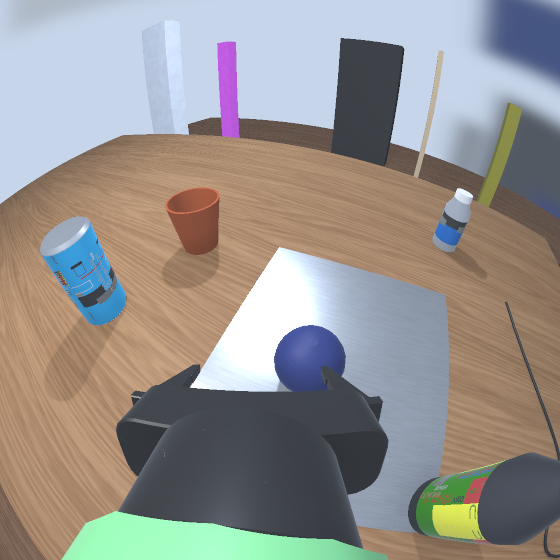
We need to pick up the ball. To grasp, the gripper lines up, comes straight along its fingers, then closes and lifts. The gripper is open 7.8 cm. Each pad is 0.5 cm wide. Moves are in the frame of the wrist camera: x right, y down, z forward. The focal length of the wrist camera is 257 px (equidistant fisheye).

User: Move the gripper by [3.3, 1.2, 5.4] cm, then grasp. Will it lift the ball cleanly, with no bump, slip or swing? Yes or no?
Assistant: Yes
